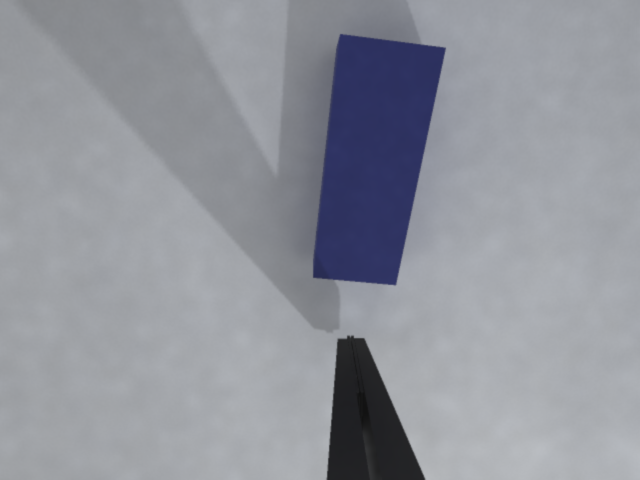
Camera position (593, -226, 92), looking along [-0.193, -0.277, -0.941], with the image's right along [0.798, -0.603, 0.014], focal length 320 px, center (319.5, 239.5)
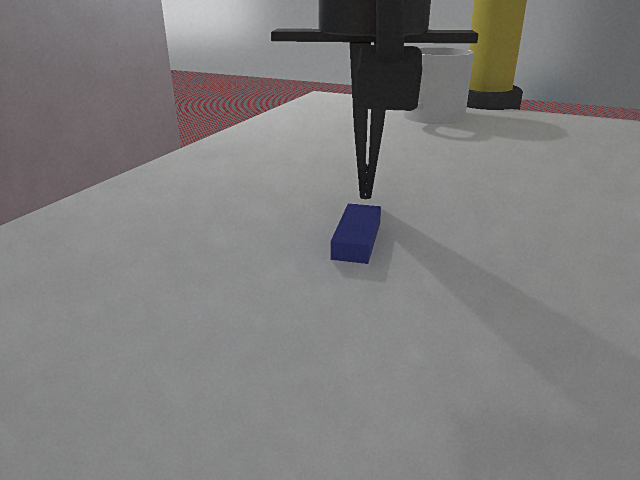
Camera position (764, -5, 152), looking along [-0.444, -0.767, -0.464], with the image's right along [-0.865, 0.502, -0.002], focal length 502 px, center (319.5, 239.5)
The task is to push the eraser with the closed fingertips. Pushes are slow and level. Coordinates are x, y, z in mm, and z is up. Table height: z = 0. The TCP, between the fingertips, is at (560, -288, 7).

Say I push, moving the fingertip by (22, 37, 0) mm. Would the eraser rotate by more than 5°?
Yes.

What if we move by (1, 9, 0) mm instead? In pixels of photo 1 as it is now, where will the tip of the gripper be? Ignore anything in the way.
(336, 332)
